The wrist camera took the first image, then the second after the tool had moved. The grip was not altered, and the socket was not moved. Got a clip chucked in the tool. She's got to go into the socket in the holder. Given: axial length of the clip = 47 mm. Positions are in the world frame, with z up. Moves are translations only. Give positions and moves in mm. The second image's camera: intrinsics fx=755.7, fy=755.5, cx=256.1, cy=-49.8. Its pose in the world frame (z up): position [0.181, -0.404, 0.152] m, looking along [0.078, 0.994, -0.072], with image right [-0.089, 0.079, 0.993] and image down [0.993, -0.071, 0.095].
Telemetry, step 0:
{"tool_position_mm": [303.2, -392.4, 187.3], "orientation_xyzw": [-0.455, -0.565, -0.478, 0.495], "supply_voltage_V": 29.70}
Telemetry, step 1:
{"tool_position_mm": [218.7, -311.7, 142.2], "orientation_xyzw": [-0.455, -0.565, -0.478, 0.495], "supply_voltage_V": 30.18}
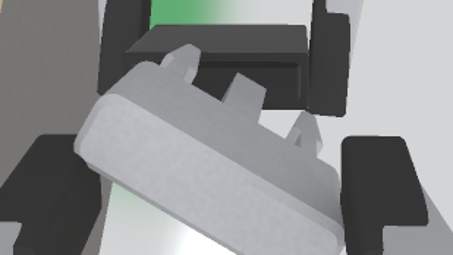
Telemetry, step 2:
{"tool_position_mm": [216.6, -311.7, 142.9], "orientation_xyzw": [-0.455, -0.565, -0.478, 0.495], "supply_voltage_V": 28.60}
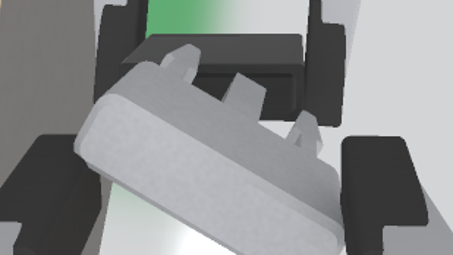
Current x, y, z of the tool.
[216.6, -311.7, 142.9]
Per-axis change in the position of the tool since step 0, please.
[-86.6, 80.7, -44.4]
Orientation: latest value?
[-0.455, -0.565, -0.478, 0.495]
